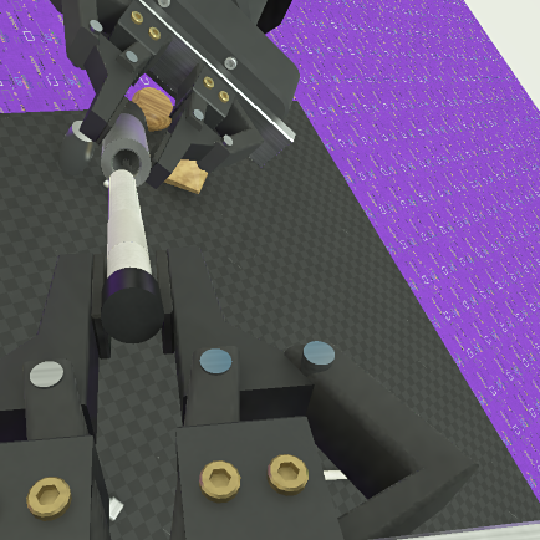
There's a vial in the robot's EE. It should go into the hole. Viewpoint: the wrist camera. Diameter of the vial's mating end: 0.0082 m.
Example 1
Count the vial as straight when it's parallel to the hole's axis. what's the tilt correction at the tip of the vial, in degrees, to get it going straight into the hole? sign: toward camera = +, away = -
+4°
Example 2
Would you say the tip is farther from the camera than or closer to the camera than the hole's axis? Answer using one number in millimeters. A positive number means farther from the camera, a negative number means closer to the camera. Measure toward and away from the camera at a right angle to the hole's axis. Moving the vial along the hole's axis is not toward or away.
1.9
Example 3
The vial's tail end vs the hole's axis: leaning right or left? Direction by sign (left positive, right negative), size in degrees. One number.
-1
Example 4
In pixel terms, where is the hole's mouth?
(126, 164)
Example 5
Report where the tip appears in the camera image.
(122, 182)
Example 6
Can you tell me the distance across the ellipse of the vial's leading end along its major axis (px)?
25
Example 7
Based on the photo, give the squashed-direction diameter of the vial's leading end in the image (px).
23
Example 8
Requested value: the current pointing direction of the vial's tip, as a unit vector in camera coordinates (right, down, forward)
[-0.15, -0.49, 0.86]
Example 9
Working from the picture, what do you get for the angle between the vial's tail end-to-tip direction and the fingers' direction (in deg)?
18
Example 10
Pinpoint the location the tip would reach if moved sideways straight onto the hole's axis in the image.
(126, 176)
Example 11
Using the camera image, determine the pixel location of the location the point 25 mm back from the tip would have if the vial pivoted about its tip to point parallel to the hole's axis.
(122, 210)
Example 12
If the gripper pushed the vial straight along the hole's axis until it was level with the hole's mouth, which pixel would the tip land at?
(121, 169)
